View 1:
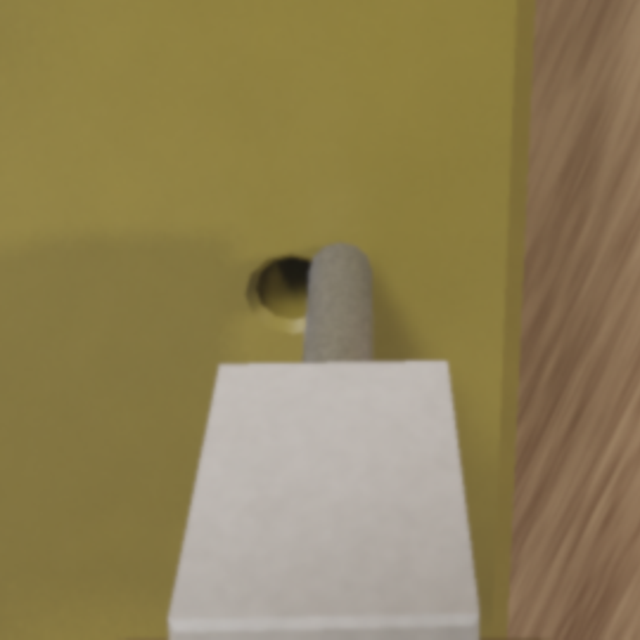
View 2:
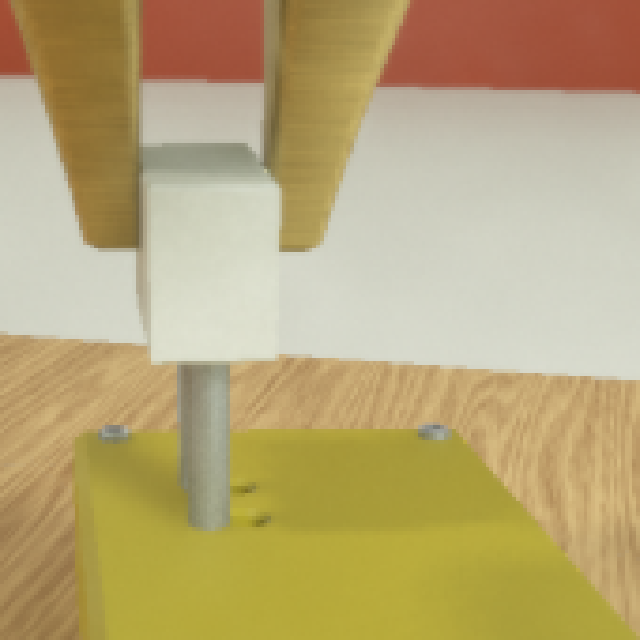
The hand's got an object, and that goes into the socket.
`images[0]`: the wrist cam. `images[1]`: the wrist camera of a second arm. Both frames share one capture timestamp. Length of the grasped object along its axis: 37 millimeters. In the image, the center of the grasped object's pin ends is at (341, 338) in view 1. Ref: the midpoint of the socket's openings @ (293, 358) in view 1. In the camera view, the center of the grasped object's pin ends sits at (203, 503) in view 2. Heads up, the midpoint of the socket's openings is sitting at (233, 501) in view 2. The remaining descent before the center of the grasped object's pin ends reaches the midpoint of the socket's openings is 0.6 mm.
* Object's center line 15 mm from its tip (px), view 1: (337, 479)
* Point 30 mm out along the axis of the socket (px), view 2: (240, 235)
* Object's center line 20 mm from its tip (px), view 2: (202, 330)
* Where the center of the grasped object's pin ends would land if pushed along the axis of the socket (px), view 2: (203, 508)
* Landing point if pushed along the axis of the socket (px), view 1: (341, 333)

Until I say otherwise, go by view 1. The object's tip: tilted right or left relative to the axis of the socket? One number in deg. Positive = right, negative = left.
-1.0

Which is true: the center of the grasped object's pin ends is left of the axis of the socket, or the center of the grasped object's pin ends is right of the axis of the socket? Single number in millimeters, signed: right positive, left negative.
3.6

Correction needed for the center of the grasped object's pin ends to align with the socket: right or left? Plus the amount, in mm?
3.6 mm left

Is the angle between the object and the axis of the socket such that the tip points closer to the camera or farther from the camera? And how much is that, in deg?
3.2 degrees farther

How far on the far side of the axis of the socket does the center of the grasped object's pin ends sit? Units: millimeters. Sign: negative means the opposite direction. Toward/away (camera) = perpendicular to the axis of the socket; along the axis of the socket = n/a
-2.7

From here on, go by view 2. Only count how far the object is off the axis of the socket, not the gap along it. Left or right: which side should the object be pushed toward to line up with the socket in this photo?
right

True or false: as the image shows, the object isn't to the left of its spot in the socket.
False
